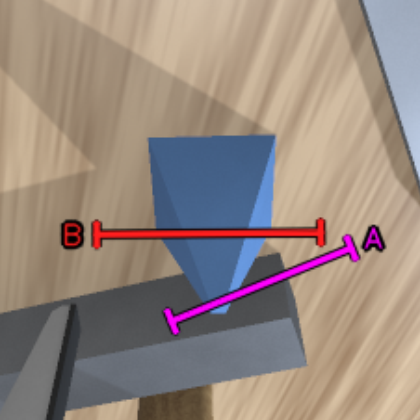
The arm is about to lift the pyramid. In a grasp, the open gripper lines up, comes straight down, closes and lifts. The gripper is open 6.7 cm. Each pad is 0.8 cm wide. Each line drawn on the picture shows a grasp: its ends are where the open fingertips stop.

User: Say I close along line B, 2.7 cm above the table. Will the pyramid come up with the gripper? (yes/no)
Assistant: yes
